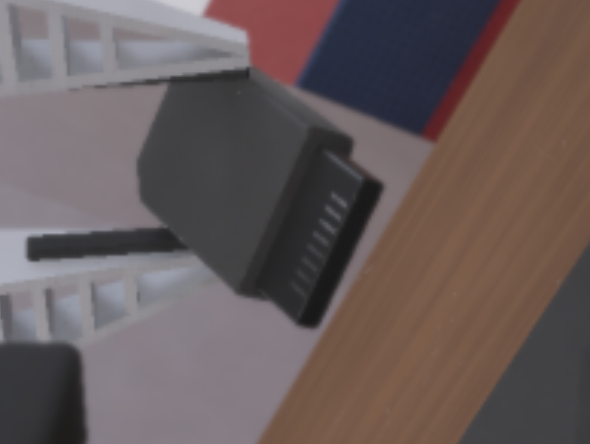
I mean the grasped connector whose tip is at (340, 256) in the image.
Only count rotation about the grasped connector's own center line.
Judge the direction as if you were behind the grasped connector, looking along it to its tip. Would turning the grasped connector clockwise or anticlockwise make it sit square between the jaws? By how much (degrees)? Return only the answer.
clockwise, 29°

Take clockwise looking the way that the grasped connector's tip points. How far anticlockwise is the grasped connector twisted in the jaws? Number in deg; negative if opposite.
+29

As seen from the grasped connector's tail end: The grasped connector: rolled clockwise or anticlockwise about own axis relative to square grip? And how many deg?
anticlockwise, 29°

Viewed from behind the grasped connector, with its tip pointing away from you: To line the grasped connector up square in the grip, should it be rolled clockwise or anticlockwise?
clockwise
